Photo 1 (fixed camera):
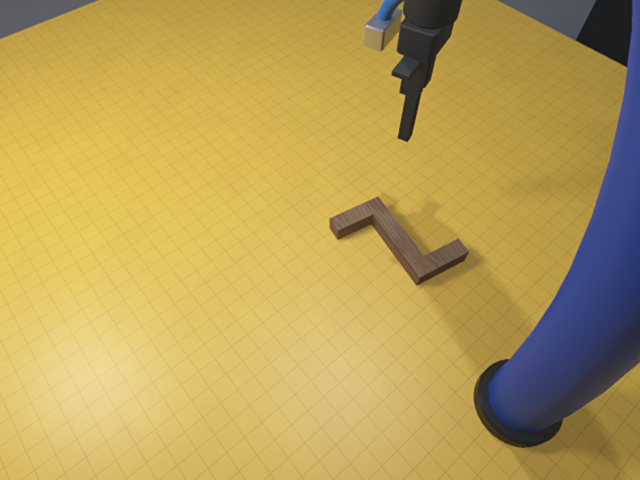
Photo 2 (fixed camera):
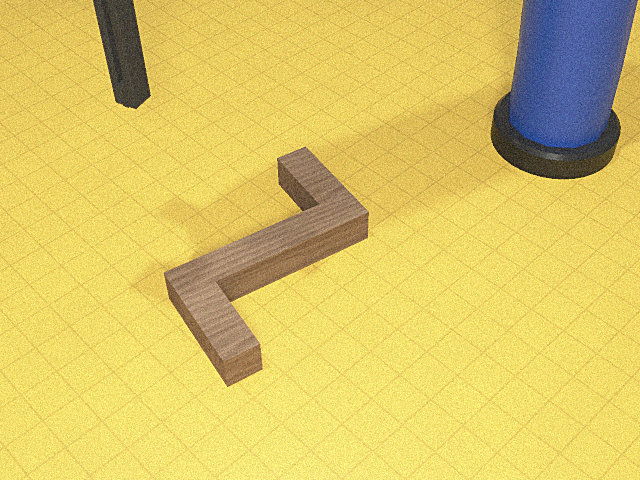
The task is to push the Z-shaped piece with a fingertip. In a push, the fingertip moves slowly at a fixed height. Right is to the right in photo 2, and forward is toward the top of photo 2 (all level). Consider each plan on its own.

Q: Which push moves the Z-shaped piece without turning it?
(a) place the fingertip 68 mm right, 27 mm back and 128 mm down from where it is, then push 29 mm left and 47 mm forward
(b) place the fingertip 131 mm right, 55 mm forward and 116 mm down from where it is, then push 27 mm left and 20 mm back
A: (b)
